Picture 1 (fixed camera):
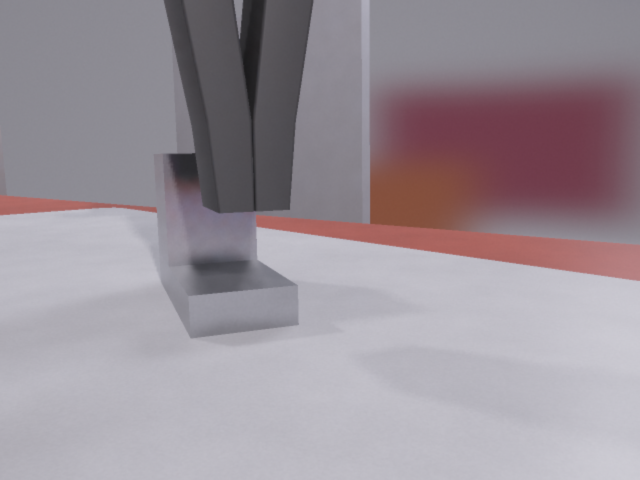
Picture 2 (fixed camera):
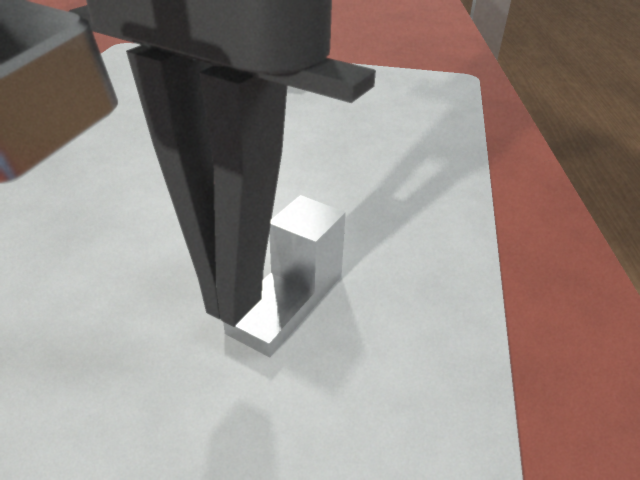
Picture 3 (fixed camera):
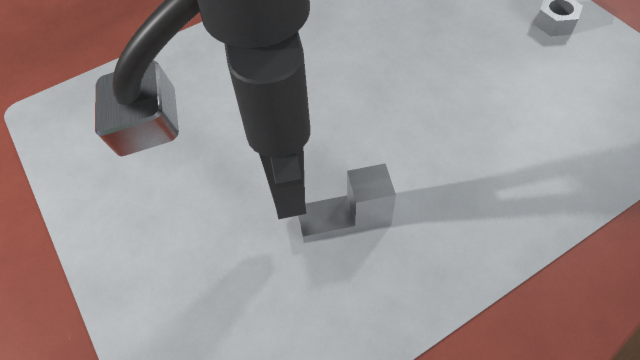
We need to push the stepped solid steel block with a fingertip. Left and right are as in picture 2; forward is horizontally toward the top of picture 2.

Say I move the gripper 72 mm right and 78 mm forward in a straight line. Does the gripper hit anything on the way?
Yes
